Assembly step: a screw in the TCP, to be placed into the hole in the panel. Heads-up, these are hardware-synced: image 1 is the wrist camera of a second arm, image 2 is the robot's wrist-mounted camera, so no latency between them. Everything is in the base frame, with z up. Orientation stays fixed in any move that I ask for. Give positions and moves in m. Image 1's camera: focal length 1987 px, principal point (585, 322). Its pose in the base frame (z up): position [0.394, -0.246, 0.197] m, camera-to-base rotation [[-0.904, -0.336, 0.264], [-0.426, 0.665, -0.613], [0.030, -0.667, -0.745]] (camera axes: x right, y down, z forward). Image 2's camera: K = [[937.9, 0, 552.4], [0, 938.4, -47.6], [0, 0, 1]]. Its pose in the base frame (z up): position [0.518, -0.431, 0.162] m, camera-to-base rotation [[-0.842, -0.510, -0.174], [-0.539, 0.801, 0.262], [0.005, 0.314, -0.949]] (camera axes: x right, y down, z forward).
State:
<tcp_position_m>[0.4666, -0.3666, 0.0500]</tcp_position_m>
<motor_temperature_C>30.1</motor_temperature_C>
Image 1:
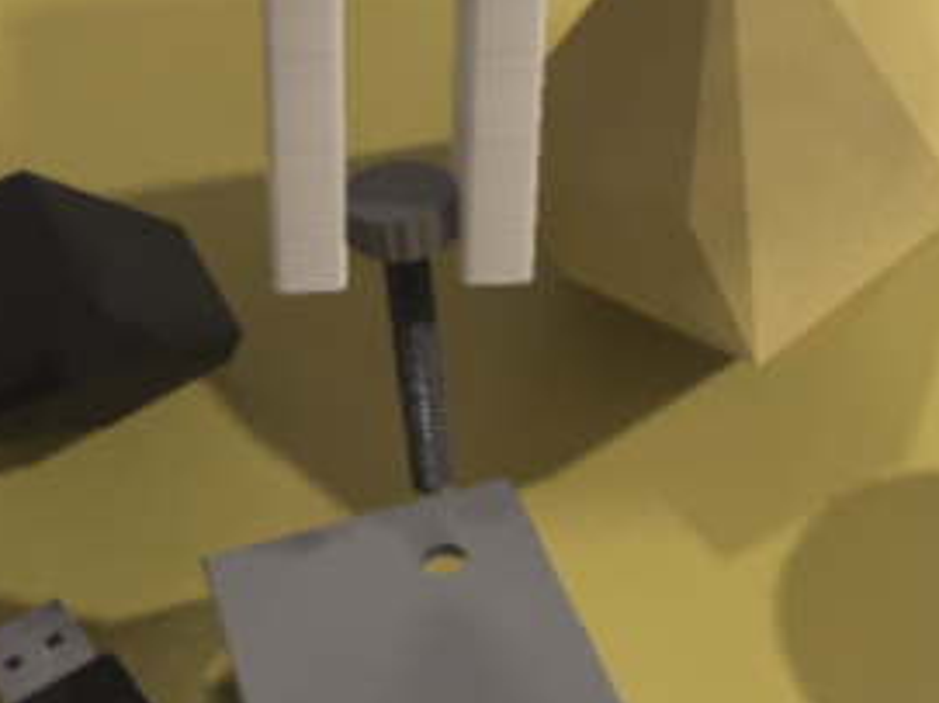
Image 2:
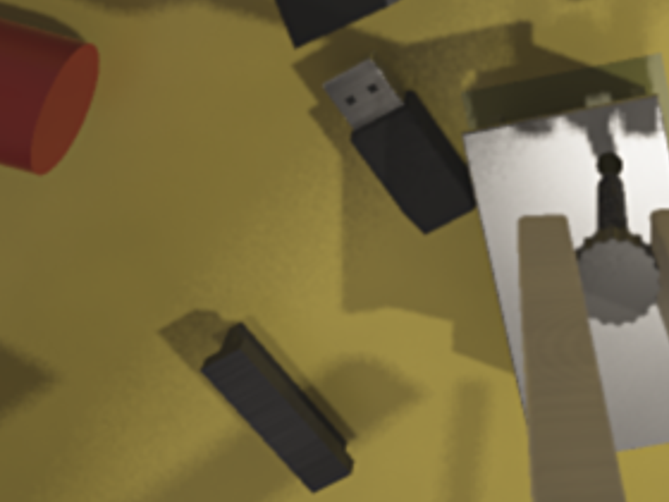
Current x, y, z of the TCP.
[0.4666, -0.3666, 0.0500]
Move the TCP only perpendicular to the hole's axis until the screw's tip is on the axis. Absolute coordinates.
[0.4666, -0.3666, 0.0500]
